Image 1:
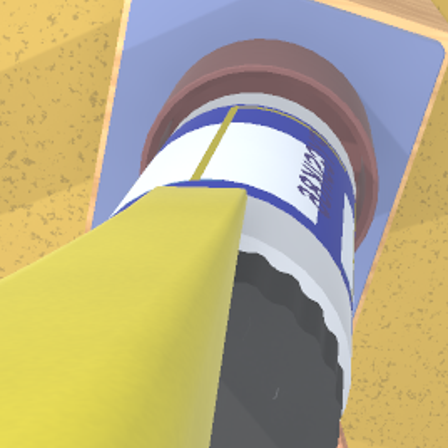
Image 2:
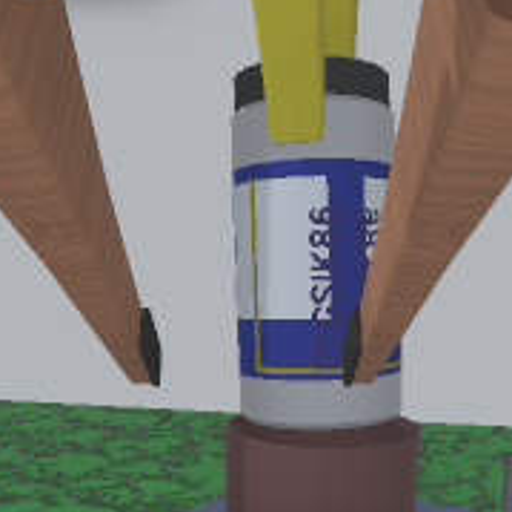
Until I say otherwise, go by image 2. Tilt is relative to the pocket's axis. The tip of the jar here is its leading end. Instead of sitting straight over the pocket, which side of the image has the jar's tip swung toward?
Right
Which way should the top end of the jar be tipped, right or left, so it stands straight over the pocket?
It should be tipped right.
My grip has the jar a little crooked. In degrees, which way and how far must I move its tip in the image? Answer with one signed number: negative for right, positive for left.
2°
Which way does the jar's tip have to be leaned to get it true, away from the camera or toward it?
Away
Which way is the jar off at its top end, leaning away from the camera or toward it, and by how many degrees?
Away from the camera, 2°
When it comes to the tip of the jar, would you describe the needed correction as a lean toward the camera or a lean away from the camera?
Away
